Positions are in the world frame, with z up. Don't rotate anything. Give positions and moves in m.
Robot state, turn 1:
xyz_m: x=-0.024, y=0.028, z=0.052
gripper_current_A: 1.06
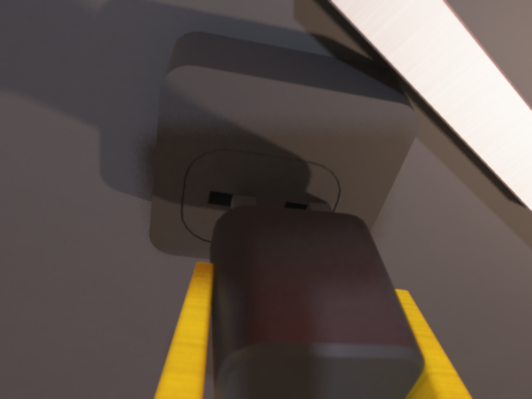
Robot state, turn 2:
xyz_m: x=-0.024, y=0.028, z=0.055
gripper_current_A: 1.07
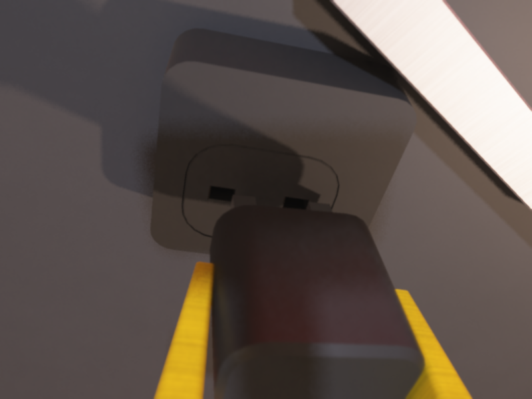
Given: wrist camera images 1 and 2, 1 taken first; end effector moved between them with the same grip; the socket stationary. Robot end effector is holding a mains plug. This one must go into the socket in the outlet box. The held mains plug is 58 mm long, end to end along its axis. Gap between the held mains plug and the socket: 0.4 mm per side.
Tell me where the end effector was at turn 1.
x=-0.024, y=0.028, z=0.052
